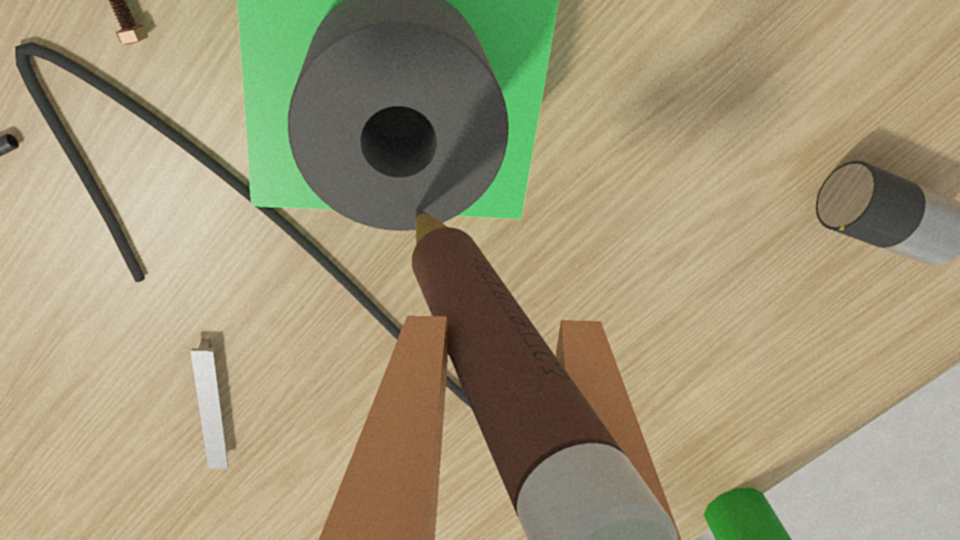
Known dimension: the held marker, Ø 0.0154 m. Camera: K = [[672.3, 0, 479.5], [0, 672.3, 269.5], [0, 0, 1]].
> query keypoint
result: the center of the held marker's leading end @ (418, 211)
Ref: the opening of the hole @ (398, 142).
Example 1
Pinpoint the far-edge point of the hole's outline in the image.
(401, 177)

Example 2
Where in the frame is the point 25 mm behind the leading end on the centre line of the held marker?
(436, 244)

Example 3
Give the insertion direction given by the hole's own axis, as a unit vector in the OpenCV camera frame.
[-0.12, -0.54, 0.83]

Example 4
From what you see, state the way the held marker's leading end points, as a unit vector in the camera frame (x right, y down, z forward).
[-0.25, -0.39, 0.89]

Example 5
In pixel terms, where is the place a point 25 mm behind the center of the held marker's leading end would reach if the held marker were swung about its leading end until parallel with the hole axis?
(422, 260)

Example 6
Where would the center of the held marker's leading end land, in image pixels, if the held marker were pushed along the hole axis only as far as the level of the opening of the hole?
(418, 210)

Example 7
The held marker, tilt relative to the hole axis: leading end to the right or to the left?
Left

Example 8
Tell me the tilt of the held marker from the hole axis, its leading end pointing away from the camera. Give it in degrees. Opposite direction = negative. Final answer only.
9

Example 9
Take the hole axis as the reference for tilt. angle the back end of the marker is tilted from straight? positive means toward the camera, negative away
+9°

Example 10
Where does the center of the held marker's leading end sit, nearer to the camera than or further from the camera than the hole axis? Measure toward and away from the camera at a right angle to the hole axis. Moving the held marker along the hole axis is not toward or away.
Further

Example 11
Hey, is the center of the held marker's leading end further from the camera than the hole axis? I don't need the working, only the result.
Yes

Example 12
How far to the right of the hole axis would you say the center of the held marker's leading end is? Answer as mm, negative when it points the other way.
3.8

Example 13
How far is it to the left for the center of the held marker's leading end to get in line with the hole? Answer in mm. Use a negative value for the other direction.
3.8
